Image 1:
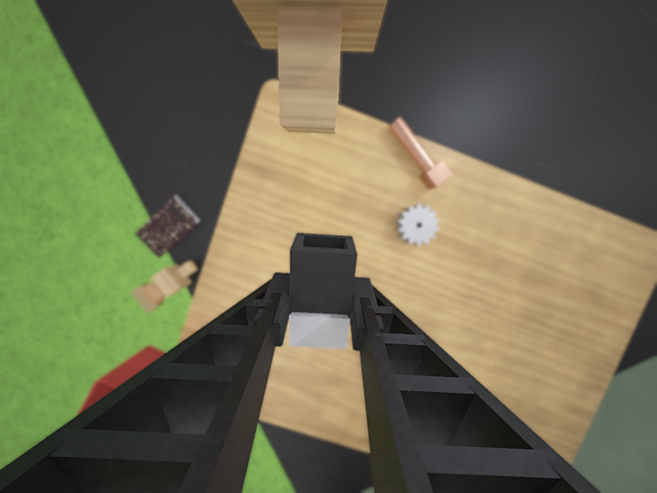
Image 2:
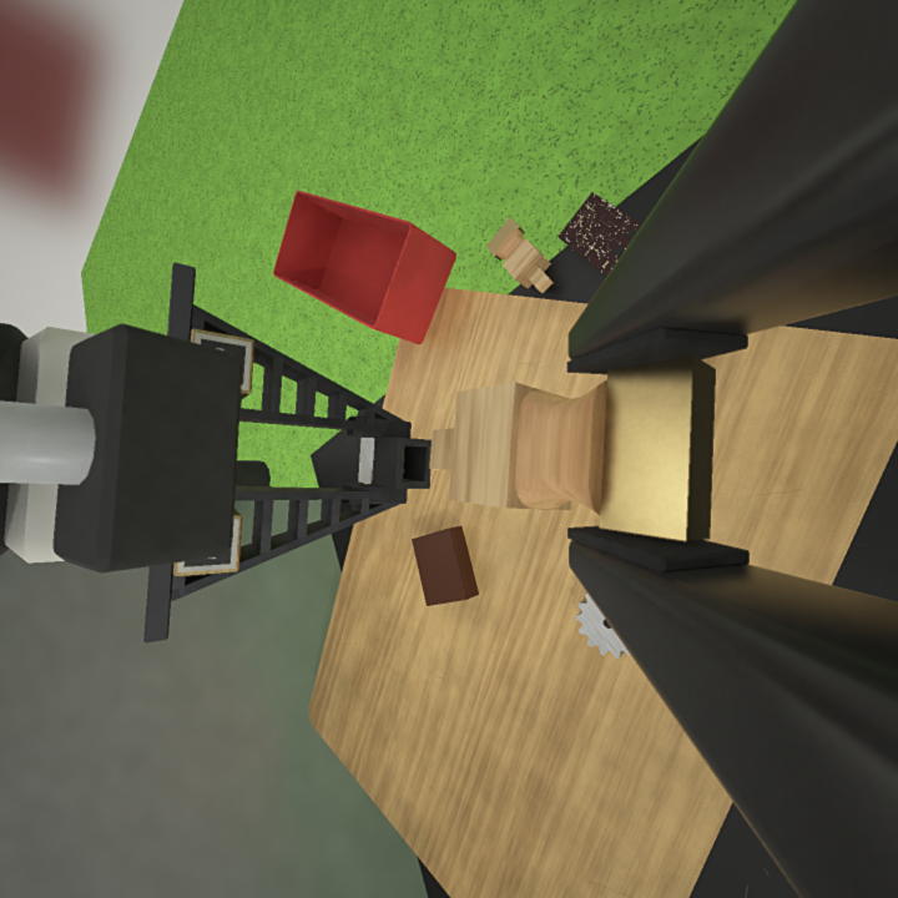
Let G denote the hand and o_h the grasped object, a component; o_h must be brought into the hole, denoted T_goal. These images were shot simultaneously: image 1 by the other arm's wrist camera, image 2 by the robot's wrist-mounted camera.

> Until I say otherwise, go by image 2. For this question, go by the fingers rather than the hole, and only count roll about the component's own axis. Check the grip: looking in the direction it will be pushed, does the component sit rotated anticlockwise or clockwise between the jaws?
It sits rotated clockwise between the jaws.

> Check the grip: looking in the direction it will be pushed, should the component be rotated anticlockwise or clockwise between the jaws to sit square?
It should be rotated anticlockwise between the jaws.

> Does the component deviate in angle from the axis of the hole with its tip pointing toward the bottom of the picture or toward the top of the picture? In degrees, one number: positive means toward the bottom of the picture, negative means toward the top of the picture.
1

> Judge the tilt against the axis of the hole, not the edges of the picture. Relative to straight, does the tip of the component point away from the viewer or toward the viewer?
toward

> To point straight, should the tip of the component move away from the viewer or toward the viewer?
away

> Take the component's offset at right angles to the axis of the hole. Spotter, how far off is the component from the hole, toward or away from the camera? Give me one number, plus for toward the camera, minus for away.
+8.4 mm

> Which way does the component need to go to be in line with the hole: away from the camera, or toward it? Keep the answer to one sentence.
It needs to go away from the camera.
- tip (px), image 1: [309, 130]
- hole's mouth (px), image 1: [324, 241]
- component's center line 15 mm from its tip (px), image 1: [311, 47]
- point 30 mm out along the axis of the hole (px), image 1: [331, 129]
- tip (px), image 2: [440, 450]
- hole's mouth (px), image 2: [415, 463]
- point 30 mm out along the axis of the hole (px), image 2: [464, 467]
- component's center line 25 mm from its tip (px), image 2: [501, 450]
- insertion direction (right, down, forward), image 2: [-0.57, -0.01, 0.82]
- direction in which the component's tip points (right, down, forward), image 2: [-0.64, 0.01, 0.77]
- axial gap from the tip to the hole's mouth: 28.9 mm
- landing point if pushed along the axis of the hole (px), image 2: [395, 449]
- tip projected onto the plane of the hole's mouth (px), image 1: [306, 251]

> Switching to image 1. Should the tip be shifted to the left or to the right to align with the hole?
right

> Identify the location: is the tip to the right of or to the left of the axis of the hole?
left
